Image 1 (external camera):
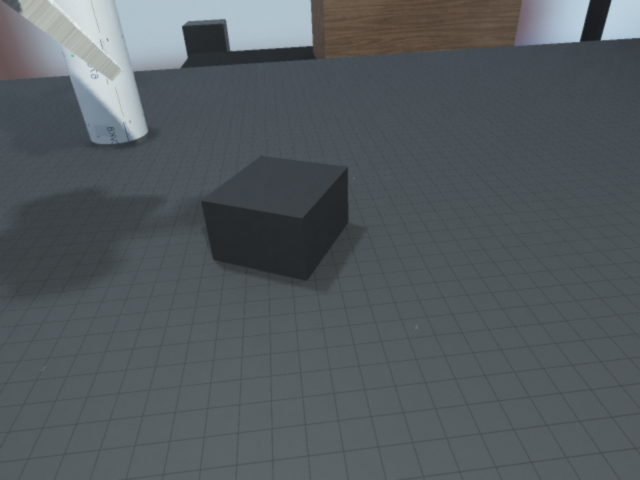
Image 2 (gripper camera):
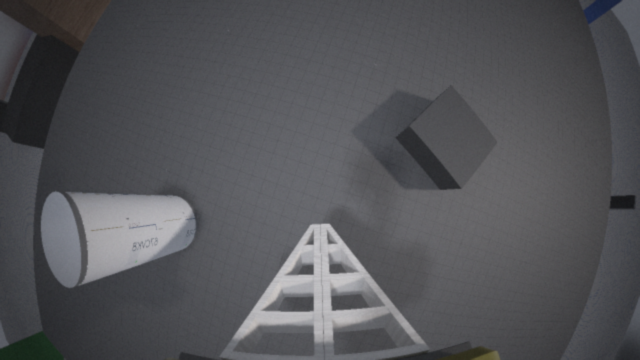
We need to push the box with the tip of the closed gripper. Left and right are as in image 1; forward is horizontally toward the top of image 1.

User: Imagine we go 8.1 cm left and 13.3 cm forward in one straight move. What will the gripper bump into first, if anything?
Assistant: The can
